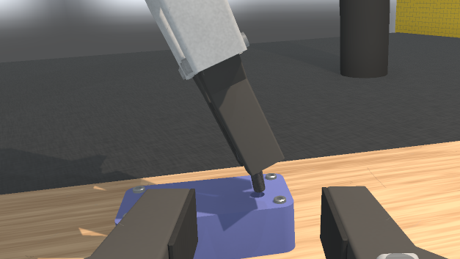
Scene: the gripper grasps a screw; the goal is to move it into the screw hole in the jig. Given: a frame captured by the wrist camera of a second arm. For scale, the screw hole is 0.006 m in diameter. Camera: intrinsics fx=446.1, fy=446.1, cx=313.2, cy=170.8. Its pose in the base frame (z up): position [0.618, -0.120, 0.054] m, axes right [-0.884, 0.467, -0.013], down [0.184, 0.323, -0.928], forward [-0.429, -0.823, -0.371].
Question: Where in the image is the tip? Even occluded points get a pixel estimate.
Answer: (259, 188)

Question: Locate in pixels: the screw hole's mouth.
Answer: (257, 194)

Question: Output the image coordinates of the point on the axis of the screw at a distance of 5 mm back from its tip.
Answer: (257, 180)

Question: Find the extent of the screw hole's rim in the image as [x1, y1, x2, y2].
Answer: [250, 191, 264, 197]

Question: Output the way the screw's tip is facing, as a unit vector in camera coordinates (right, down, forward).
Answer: [0.06, 0.73, 0.69]

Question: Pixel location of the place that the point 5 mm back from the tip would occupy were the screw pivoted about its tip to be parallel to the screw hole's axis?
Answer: (258, 177)

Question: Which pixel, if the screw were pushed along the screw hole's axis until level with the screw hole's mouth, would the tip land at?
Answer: (259, 194)

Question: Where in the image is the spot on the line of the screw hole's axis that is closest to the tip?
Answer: (257, 189)

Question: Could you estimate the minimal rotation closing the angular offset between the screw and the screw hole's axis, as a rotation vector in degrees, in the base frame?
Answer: [18, -12, 0]

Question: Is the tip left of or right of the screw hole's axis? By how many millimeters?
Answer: right, 1.0 mm

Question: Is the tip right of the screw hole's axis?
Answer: yes

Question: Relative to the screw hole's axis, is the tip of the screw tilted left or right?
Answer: right

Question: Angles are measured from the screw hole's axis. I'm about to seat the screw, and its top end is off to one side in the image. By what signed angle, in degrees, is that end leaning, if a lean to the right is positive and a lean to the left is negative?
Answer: -5°

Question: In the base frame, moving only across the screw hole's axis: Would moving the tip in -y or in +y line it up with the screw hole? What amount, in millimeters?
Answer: -y, 0.2 mm

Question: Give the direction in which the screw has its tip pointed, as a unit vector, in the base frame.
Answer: [-0.21, -0.30, -0.93]

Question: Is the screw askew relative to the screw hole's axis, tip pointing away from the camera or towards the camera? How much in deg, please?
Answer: away, 21 deg

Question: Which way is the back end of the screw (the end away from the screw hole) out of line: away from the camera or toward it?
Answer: Toward it
